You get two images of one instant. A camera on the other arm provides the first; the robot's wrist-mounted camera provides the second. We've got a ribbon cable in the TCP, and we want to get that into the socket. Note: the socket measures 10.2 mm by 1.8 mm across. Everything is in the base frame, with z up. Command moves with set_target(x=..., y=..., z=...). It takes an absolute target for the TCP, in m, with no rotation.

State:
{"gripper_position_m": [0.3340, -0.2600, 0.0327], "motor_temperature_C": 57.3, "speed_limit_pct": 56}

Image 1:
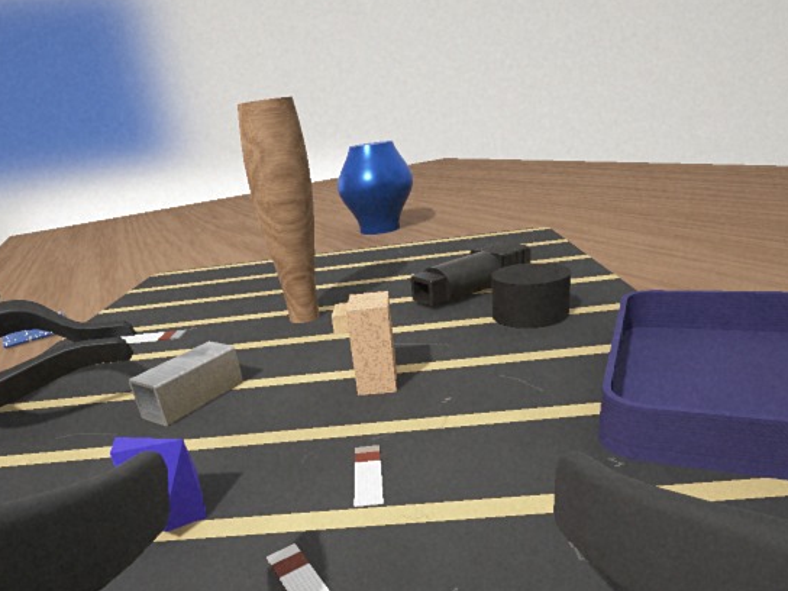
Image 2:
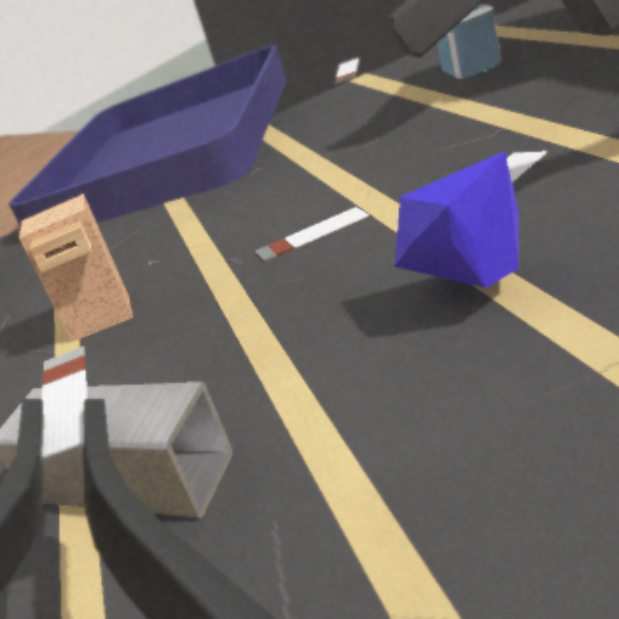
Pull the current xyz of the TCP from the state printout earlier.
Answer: [0.3340, -0.2600, 0.0327]
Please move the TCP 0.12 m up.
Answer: set_target(x=0.3340, y=-0.2600, z=0.1527)
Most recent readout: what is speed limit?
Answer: 56%
